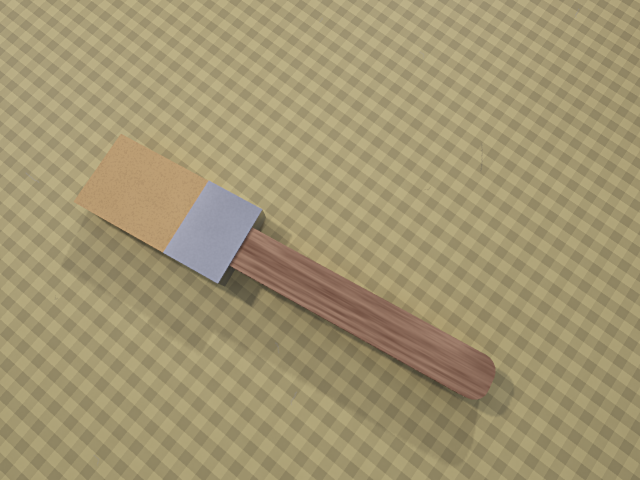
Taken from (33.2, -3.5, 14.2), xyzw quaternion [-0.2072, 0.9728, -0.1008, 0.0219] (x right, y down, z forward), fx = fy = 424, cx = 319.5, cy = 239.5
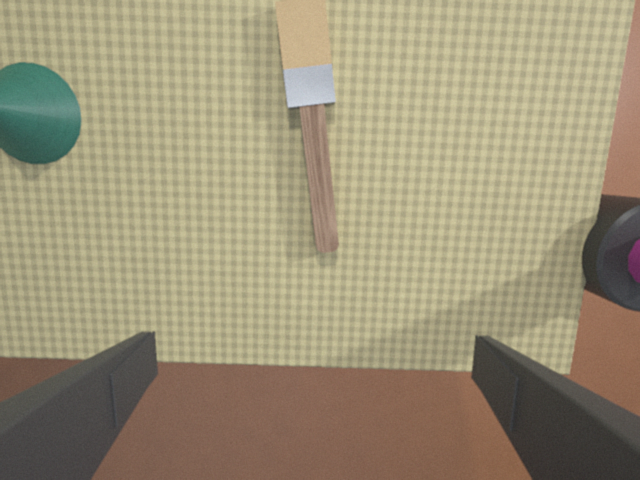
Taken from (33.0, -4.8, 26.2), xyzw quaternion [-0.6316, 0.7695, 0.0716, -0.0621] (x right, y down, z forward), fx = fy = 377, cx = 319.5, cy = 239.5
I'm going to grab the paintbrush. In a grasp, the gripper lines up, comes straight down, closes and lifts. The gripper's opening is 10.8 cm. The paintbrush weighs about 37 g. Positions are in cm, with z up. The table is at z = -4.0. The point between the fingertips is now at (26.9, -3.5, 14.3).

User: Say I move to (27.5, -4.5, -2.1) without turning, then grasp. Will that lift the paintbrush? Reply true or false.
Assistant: false
